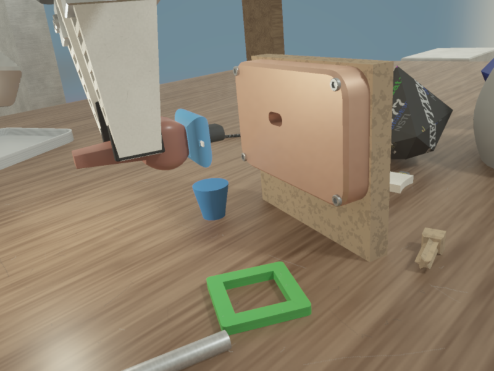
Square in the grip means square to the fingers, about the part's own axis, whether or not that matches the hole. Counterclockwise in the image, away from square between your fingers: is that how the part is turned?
No
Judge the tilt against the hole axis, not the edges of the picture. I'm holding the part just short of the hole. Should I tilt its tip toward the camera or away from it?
Away from the camera.
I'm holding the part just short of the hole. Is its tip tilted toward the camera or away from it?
Toward the camera.
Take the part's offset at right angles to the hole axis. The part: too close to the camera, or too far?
Too close
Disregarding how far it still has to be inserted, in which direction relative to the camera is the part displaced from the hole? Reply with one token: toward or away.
toward
